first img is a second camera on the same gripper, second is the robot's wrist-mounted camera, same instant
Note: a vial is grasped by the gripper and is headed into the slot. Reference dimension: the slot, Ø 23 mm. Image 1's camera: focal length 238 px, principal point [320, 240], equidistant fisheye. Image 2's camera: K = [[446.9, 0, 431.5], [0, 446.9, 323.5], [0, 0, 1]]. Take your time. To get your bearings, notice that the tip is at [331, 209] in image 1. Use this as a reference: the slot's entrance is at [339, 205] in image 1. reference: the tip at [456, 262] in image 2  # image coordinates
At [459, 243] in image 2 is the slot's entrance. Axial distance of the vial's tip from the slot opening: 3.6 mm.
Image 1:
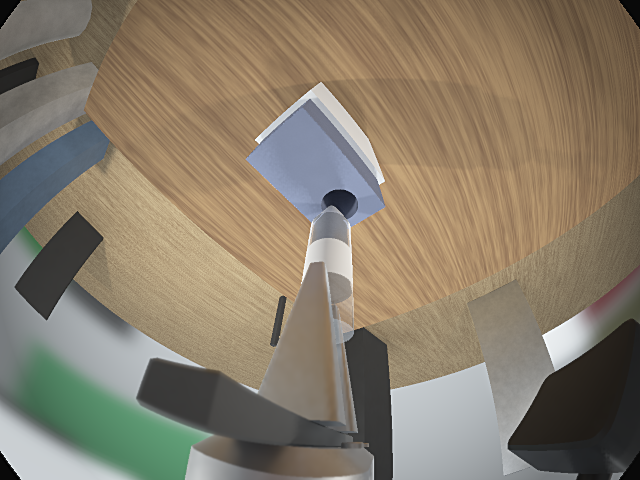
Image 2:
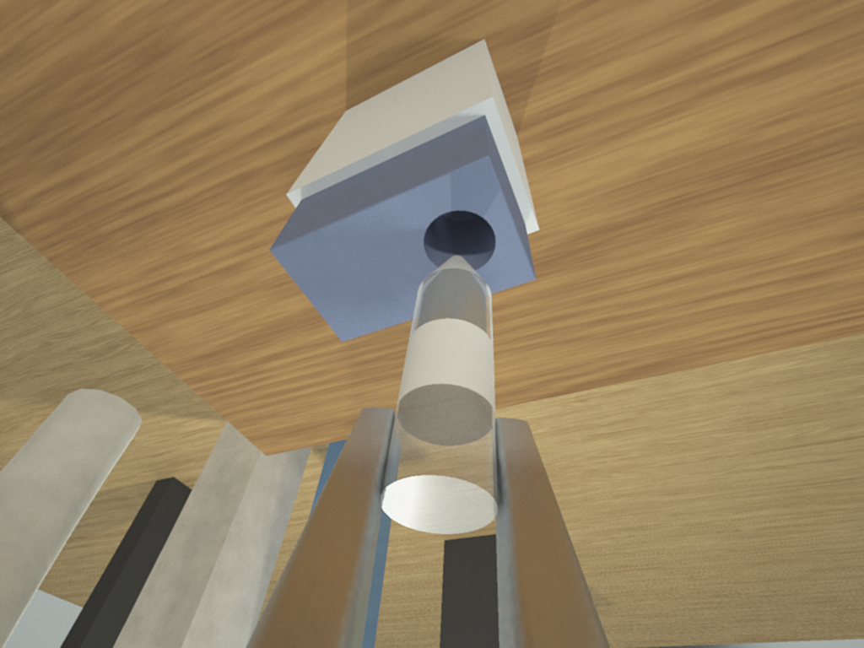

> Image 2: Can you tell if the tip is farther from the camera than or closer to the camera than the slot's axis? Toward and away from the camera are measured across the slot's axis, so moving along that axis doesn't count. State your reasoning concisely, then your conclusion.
Image 2: tip at [456, 262], slot at [459, 243]
Image 1: tip at [331, 209], slot at [339, 205]
Let g be the gap along the axis, d the offset away from image 2's camera, and s the offset to the right in image 2
s ≈ -0.6 mm
In image 2 it looks 6.0 mm out along the axis: 0.51 g + 0.86 d = 6.0
In image 1 it looks -4.9 mm across the axis (right is positive): -0.98 d + 0.21 s = -4.9
Solving: g = 3.6 mm, d = 4.9 mm
=> farther
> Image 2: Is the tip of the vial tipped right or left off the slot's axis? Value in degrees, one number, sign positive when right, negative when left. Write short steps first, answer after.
Tip at [456, 262]
50 mm back along its center line: [448, 379]
If it were straight, that would be at [452, 379]
The difference has a component of 4.2 px left
At about 4.27 px/mm, that's 4.2 / 4.27 = 1.0 mm
Its back end leans asin(1.0 / 50) = 1° that way, so its tip points right
=> 1
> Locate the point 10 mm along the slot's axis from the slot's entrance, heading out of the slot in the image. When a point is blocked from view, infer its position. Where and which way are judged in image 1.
[339, 214]
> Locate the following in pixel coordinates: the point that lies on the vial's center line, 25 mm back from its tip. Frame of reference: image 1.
[330, 235]
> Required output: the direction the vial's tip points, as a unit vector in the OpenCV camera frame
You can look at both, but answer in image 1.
[0.07, -0.64, 0.77]
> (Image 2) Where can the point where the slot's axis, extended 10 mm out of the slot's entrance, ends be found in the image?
[458, 260]
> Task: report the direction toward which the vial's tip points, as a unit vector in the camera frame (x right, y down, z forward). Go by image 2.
[0.08, -0.65, 0.75]
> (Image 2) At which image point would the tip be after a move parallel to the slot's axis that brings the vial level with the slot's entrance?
[457, 256]
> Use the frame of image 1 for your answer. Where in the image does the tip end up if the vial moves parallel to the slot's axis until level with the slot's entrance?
[331, 206]
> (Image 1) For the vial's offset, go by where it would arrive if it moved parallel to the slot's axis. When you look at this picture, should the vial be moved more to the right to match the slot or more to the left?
right
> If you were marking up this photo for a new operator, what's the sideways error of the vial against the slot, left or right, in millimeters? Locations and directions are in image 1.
Left, 4.8 mm
